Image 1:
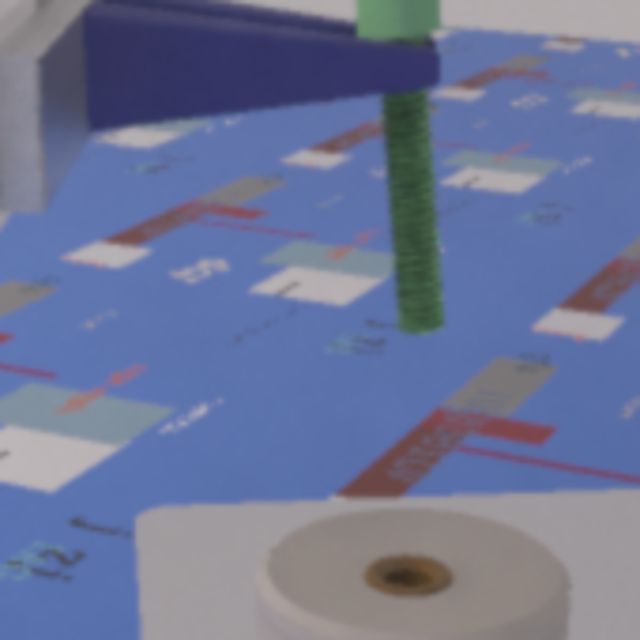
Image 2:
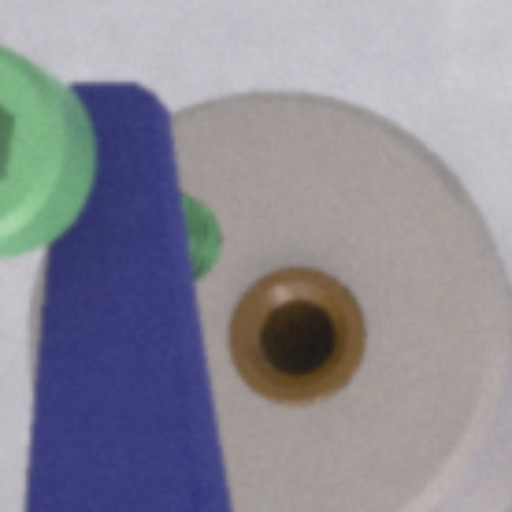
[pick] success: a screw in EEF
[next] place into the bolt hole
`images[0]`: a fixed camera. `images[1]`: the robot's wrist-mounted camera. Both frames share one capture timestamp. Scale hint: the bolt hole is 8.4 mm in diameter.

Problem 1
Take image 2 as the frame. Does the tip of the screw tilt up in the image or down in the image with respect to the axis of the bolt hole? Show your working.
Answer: Tip at [179, 242]
30 mm back along its center line: [74, 193]
If it were straight, that would be at [77, 148]
The difference has a component of 44.4 px down in the image
At about 13.82 px/mm, that's 44.4 / 13.82 = 3.2 mm
Its tail end leans asin(3.2 / 30) = 6° that way, so its tip points up in the image
=> Up
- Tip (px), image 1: [421, 327]
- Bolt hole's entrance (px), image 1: [408, 572]
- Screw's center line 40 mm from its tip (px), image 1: [402, 67]
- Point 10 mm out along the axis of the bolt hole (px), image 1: [410, 517]
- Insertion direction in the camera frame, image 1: [-0.02, 0.88, 0.47]
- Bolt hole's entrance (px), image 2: [295, 335]
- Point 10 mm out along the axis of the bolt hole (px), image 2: [277, 318]
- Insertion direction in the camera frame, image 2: [0.00, 0.27, 0.96]
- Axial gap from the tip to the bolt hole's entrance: 42.0 mm
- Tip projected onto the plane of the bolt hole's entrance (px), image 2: [274, 327]
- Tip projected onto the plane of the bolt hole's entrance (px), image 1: [412, 566]
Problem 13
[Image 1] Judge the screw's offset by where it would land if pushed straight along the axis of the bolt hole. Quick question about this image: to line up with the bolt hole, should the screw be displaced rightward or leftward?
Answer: It should be displaced leftward.
